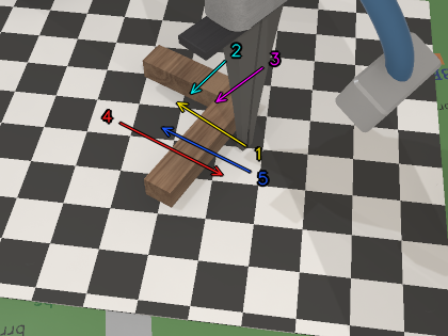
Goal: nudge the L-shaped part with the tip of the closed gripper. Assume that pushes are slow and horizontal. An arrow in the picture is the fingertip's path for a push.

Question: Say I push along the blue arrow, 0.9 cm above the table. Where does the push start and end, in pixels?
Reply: From (249, 171) to (162, 128)

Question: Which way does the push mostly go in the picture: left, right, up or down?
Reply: left

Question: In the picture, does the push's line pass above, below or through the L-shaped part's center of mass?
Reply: Below it

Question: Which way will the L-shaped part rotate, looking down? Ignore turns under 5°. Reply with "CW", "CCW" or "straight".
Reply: CW
